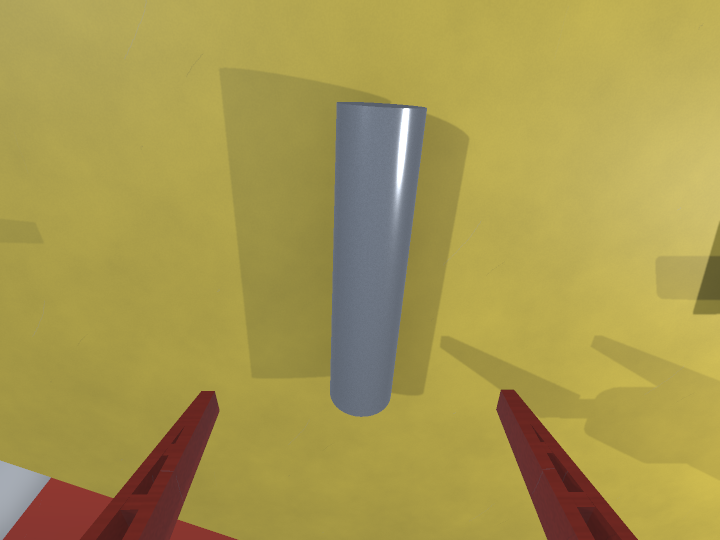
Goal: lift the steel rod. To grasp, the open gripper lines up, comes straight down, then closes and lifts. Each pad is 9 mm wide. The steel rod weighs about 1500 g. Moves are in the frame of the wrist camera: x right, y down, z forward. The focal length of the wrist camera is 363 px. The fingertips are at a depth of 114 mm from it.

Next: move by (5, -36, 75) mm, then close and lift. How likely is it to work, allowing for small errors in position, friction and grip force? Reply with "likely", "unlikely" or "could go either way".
could go either way

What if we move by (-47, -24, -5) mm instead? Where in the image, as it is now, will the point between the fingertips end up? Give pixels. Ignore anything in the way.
(201, 325)

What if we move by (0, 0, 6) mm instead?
(358, 393)

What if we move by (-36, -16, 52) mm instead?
(279, 324)

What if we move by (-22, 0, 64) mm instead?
(314, 353)

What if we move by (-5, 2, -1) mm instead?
(341, 407)

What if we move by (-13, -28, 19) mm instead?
(323, 303)

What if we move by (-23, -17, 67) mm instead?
(311, 318)

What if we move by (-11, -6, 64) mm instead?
(336, 340)
